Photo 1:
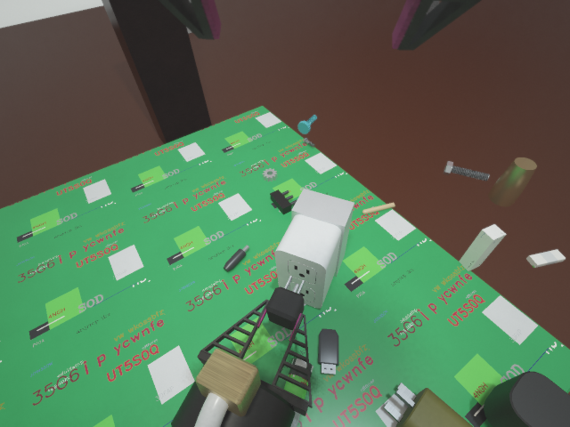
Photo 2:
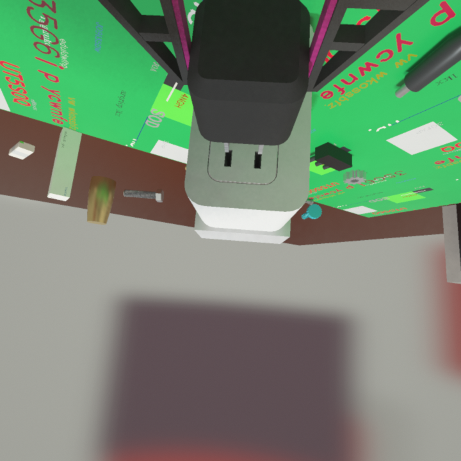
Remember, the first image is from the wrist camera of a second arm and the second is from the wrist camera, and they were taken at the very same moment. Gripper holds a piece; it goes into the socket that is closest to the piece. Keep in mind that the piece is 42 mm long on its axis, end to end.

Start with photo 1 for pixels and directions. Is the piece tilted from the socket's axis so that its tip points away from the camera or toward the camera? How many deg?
0°
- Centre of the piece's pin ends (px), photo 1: (297, 281)
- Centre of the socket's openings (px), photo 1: (301, 272)
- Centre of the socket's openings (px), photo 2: (243, 148)
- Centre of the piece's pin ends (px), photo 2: (244, 133)
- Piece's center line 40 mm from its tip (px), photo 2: (250, 42)
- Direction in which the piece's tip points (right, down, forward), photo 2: [0.02, 0.18, 0.98]
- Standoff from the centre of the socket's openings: 11.0 mm
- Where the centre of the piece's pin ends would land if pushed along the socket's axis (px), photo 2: (243, 147)
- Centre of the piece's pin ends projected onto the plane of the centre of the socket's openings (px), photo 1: (301, 272)
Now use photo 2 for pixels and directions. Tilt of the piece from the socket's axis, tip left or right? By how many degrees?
0°
